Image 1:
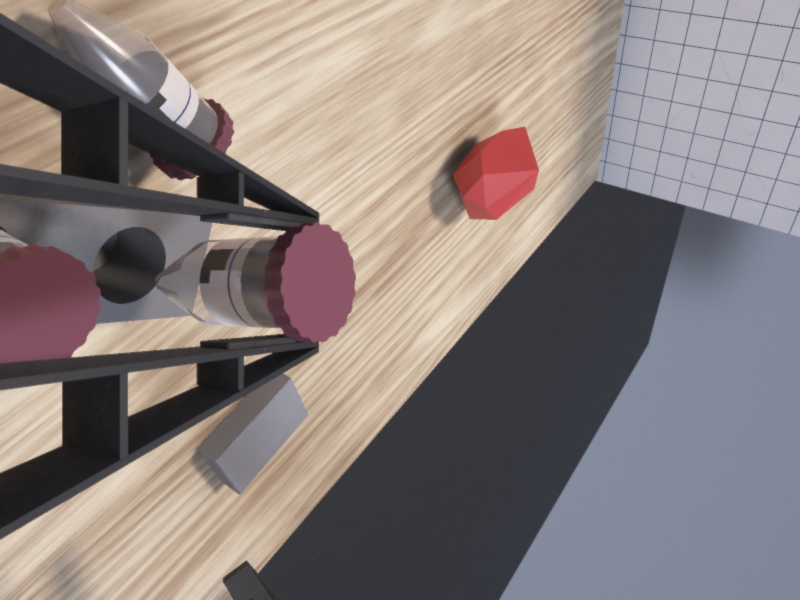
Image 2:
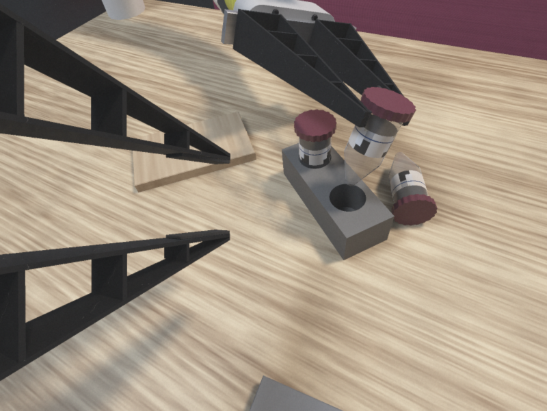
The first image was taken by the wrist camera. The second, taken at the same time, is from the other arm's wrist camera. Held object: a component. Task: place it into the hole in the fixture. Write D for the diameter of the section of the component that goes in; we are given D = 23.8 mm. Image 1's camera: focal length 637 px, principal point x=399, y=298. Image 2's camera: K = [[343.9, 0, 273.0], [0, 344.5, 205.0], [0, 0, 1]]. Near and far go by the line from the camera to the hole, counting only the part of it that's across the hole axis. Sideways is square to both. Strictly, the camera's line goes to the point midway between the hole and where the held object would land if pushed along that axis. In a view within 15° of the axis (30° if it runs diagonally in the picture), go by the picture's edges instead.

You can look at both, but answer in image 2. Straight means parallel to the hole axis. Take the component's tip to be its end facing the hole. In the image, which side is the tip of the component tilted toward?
Left
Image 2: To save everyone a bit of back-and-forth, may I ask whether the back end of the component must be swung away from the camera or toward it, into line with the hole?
Toward
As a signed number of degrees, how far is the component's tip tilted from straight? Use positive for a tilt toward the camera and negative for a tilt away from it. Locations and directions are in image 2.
+12.6°
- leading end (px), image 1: x=163, y=282
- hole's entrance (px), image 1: x=131, y=265
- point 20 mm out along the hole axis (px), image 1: x=172, y=288
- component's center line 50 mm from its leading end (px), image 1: x=292, y=282
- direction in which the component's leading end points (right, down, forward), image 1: [-0.85, -0.01, 0.52]
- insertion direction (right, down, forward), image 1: [-0.81, -0.35, 0.47]
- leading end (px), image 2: x=349, y=183
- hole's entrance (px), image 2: x=347, y=197
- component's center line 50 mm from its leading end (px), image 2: x=382, y=115
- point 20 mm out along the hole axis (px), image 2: x=349, y=177
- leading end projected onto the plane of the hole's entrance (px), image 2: x=348, y=197
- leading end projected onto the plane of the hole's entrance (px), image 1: x=132, y=265
